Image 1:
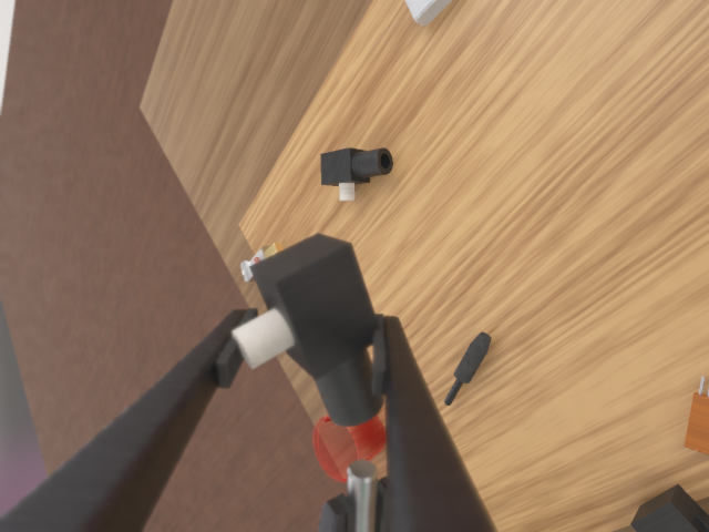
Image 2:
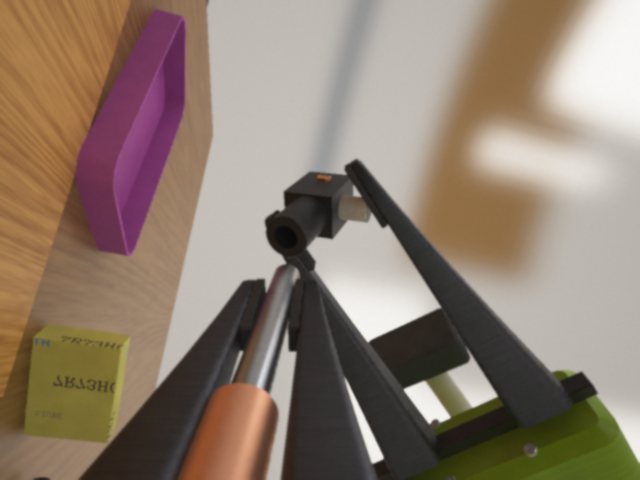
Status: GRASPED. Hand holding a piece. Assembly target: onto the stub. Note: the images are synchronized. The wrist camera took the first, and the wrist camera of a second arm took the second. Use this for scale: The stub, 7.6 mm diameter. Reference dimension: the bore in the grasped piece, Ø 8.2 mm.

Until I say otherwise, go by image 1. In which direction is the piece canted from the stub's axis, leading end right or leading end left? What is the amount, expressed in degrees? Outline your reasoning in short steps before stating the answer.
Leading end at (356, 405)
30 mm back along its center line: (317, 304)
If it were straight, that would be at (360, 295)
The difference has a component of 42.4 px left
At about 4.41 px/mm, that's 42.4 / 4.41 = 9.6 mm
Its back end leans asin(9.6 / 30) = 19° that way, so its leading end points right
Final answer: 19° right
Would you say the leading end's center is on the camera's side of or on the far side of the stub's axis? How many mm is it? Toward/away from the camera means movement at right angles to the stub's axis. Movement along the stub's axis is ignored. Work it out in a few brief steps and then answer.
Image 1: leading end at (356, 405), stub at (362, 468)
Image 2: leading end at (285, 237), stub at (287, 275)
Let g be the gap along the axis, d the offset away from image 1's camera, and s the offset to the right in image 1
s ≈ -2.1 mm
In image 1 it looks 14.3 mm out along the axis: 0.73 g + 0.68 d + 0.01 s = 14.3
In image 2 it looks -4.1 mm across the axis (right is positive): -0.78 d - 0.63 s = -4.1
Solving: g = 13.1 mm, d = 7.0 mm
Final answer: 7.0 mm to the far side
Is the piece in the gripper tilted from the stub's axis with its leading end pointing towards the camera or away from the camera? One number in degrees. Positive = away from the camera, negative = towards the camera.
4
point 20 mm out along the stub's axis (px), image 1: (365, 399)
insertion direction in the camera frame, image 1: [-0.03, 0.94, 0.34]
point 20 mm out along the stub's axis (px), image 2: (295, 250)
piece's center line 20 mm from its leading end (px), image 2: (309, 213)
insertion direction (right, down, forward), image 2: [-0.06, 0.34, -0.94]
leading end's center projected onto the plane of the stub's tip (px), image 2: (279, 253)
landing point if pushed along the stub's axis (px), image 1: (355, 448)
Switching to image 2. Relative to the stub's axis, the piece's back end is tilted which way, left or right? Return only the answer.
right
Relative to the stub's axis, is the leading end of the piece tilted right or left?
left
